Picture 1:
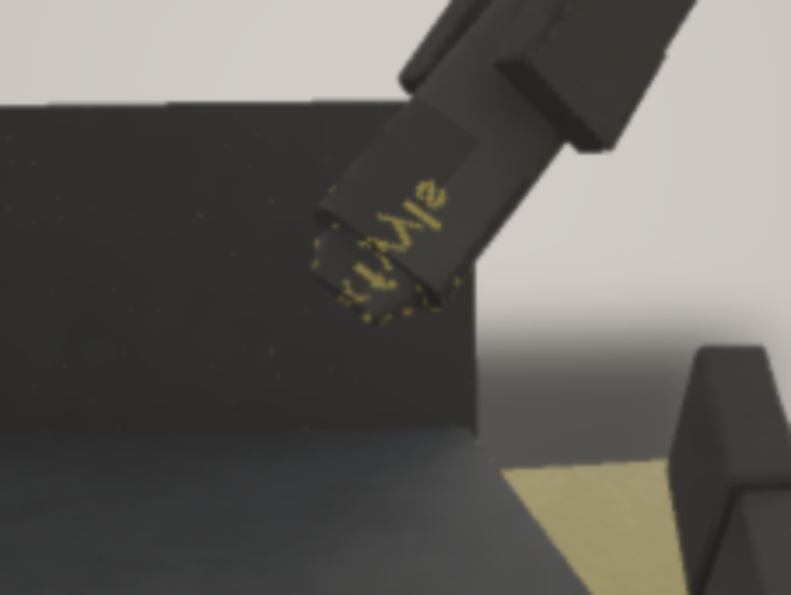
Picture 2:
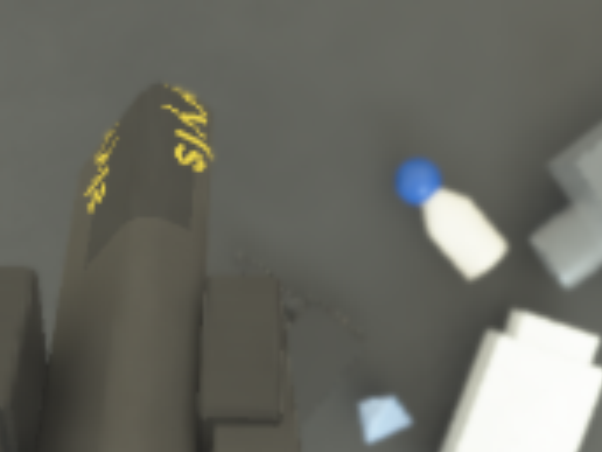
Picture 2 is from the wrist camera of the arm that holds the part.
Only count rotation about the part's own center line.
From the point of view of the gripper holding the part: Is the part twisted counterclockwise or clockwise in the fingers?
clockwise

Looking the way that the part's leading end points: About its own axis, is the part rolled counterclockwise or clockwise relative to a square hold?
clockwise

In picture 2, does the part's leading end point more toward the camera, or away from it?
away
